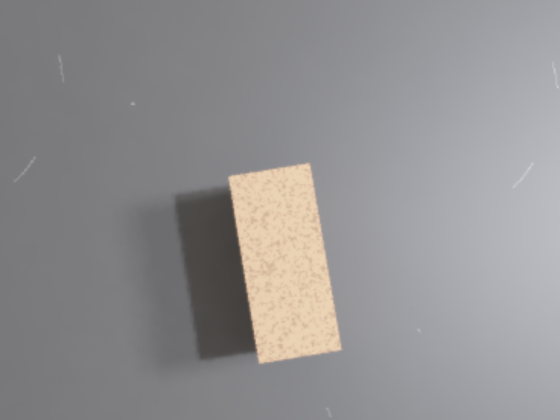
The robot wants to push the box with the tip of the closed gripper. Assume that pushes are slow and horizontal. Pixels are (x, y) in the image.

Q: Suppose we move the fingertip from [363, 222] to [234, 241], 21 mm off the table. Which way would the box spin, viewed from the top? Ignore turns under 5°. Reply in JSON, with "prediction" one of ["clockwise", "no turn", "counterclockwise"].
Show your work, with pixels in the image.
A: In the image, it goes mostly left.
The center of mass is at [281, 263].
The push's line passes above the center of mass.
Pushing left, above the center of mass, turns it counterclockwise.
Answer: {"prediction": "counterclockwise"}
